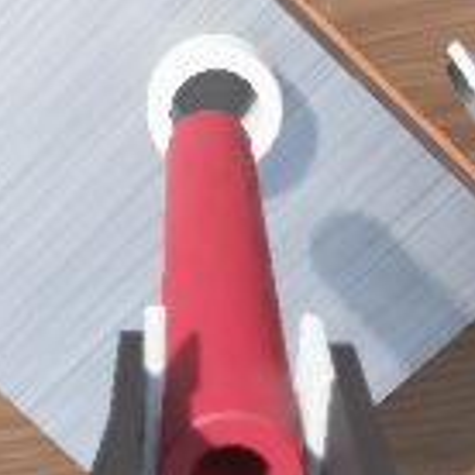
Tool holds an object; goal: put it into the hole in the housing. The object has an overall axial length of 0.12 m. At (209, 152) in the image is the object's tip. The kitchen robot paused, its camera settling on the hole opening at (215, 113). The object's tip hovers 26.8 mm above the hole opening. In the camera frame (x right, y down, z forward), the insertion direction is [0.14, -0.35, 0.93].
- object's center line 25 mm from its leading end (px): (212, 196)
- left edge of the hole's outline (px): (169, 111)
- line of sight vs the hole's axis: 13°
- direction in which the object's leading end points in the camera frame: [0.15, -0.33, 0.93]
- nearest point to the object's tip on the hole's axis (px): (220, 156)
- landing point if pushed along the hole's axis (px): (204, 110)

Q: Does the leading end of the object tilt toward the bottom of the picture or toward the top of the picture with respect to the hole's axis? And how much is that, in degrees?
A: down, 1°

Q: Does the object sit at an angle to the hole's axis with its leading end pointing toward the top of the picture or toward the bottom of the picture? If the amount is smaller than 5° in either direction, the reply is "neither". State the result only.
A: neither
